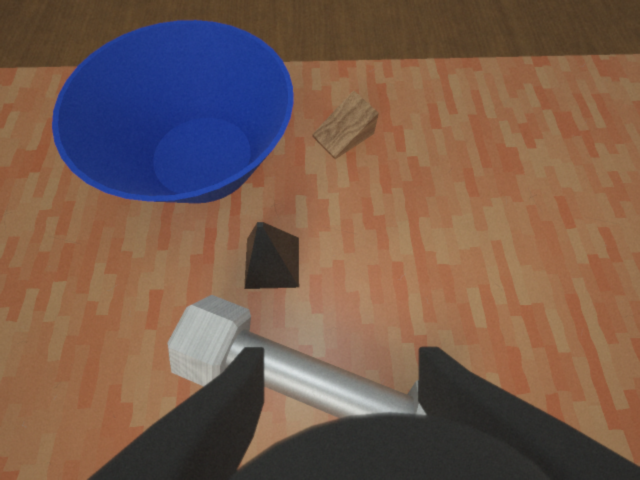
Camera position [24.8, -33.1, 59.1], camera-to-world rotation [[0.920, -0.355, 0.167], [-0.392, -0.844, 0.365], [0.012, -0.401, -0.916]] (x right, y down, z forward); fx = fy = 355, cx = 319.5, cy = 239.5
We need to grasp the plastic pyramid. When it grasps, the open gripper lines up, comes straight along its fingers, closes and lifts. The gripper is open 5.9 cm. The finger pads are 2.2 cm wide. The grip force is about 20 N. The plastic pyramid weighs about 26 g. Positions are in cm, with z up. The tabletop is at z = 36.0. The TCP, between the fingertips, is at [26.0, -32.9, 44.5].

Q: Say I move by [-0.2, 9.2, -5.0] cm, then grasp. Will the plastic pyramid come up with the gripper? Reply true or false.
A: true

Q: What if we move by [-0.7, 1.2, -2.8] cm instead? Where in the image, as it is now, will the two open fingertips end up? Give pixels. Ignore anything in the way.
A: [250, 358] and [377, 358]

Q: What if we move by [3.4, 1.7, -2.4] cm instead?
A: [326, 312] and [449, 312]

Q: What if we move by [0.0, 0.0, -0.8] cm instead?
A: [267, 376] and [412, 376]

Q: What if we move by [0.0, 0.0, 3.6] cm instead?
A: [248, 369] and [450, 368]
